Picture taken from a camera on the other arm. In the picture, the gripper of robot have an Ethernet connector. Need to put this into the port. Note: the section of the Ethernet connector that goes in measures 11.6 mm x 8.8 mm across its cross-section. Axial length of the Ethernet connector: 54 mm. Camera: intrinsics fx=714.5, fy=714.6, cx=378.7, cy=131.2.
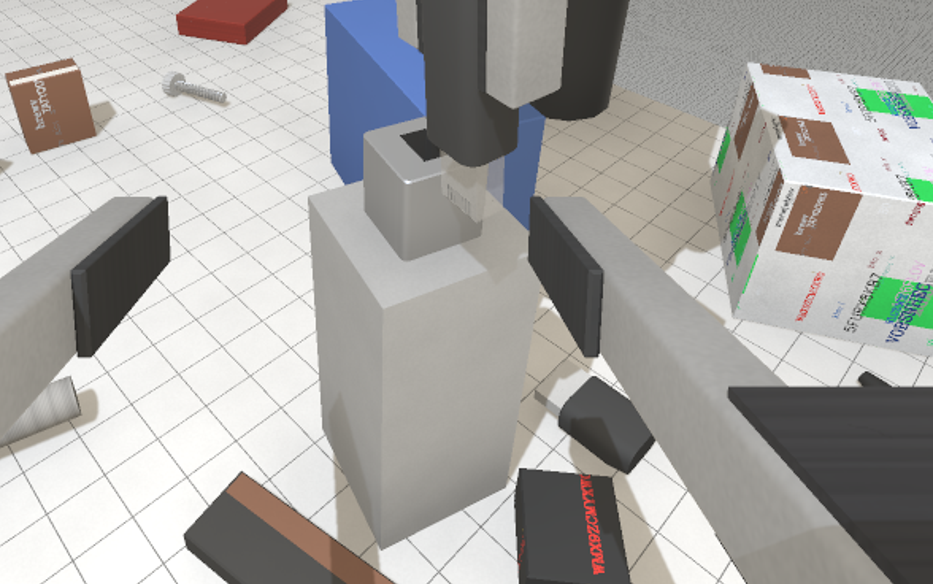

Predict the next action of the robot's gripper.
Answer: Swing the Ethernet connector's rear end 4° right, pivoting on its bottom. Turn it 6° clockwise, as seen from its rear end. Move the Ethernet connector 11 mm left and 21 mm farther from the camera. Then push it straight in.
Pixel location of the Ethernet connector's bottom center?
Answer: (471, 202)
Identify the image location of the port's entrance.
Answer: (424, 144)
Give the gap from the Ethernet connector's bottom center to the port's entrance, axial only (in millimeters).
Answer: 0
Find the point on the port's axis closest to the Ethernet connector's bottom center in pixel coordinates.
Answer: (424, 142)
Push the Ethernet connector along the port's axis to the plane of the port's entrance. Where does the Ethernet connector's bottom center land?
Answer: (471, 203)
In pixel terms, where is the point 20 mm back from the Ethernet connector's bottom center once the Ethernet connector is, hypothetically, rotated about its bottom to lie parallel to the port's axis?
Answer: (479, 118)
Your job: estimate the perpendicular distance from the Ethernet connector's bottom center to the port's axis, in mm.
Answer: 23
